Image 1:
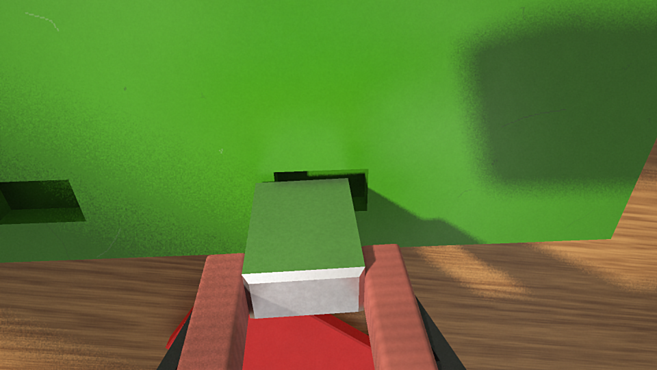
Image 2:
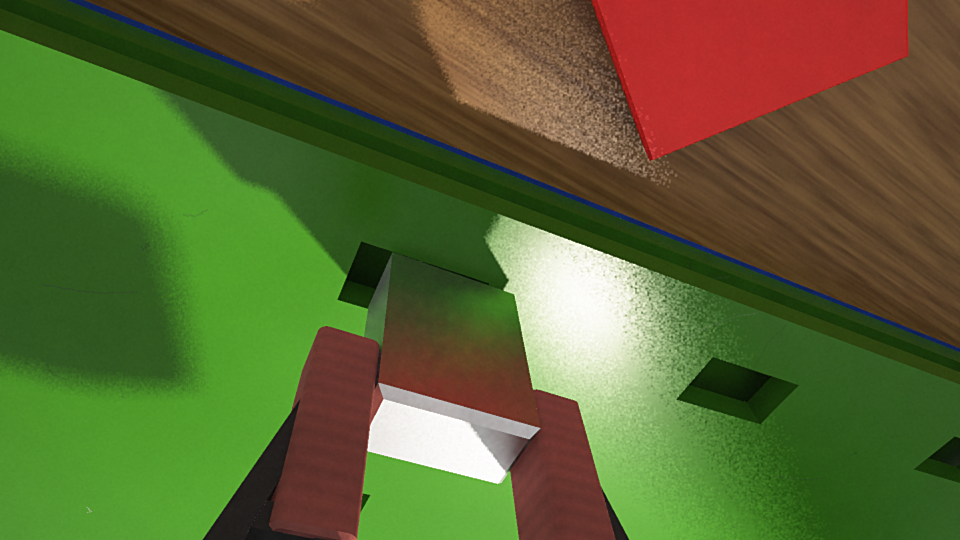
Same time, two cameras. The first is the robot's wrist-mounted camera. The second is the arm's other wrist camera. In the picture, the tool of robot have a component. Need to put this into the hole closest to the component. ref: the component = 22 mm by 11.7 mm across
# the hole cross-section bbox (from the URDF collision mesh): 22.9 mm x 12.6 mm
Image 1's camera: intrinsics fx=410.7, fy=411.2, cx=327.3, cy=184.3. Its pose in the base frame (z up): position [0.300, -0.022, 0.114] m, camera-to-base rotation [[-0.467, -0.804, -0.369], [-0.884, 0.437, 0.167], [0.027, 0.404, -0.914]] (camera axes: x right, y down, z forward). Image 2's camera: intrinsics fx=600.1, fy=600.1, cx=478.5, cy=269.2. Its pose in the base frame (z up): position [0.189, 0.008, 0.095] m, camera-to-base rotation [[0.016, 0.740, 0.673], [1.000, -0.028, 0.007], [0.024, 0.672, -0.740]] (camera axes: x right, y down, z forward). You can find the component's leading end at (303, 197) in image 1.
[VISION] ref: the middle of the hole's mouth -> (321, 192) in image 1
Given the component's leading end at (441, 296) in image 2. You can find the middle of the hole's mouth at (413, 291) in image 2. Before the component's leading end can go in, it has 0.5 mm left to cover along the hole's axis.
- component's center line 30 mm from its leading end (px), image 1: (305, 288)
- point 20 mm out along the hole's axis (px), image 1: (323, 245)
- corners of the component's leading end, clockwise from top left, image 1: (261, 184), (342, 179), (342, 210), (265, 214)
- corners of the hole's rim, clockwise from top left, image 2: (361, 241), (489, 283), (459, 335), (337, 299)
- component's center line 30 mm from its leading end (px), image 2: (444, 430)
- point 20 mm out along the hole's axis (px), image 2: (413, 373)
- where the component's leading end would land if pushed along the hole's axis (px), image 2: (441, 294)
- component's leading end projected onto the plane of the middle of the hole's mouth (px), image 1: (303, 196)

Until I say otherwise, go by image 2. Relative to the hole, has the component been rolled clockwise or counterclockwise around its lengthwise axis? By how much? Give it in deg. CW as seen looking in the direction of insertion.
0 degrees

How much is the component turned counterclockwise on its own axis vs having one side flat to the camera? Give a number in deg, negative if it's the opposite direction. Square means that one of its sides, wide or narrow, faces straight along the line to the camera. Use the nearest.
-24

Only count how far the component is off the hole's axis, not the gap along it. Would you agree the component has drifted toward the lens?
No

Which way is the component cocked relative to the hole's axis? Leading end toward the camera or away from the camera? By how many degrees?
away, 1 degree

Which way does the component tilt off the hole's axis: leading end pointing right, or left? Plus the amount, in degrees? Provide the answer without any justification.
right, 2 degrees

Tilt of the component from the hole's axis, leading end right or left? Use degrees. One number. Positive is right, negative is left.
2

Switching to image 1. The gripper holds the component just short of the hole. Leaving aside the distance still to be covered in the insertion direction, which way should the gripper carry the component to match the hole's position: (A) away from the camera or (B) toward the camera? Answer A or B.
B

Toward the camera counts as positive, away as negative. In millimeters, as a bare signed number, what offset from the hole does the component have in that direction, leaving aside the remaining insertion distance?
-1.3
